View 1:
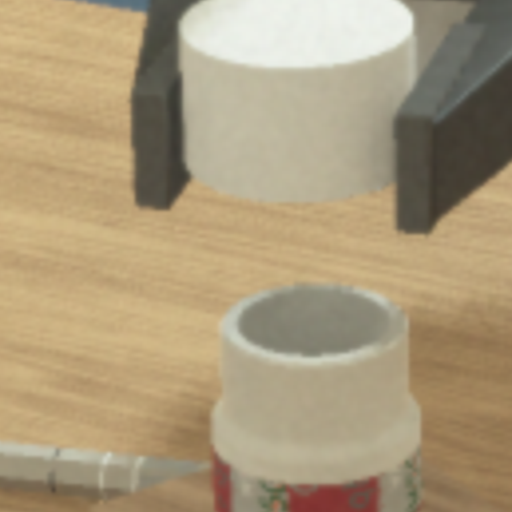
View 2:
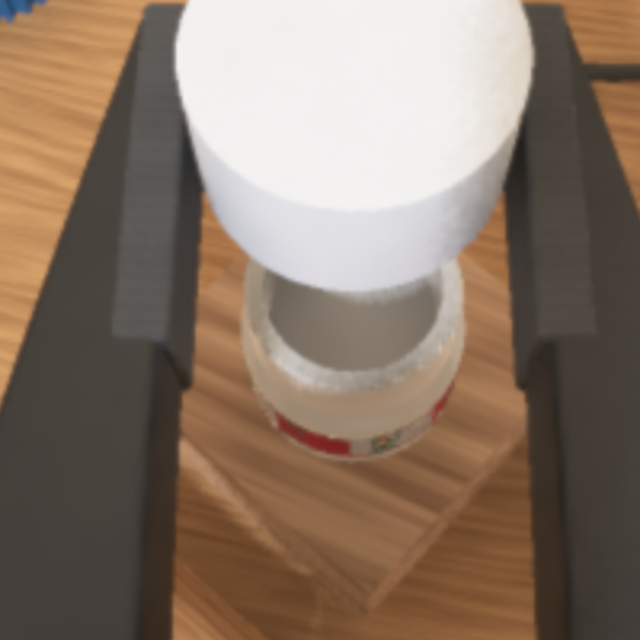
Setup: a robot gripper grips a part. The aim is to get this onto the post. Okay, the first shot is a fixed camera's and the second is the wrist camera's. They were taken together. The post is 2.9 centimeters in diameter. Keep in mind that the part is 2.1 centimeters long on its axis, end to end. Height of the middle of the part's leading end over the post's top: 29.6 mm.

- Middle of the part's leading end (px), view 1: (300, 158)
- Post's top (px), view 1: (313, 322)
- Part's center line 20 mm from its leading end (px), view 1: (297, 32)
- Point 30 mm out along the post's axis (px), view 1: (309, 141)
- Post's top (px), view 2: (353, 286)
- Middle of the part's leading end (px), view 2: (353, 147)
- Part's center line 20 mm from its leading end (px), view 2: (354, 53)
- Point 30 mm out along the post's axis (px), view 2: (353, 189)
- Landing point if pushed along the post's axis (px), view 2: (353, 248)
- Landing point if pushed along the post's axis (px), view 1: (304, 337)
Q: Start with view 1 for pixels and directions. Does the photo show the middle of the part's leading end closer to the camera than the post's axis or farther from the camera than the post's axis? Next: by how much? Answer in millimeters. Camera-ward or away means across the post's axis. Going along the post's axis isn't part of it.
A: Closer, 5 mm
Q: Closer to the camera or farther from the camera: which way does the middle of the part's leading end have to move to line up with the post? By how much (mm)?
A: Farther, 5 mm
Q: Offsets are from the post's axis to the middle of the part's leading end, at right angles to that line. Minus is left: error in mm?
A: -1 mm
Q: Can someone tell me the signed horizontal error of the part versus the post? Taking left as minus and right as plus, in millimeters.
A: -1 mm
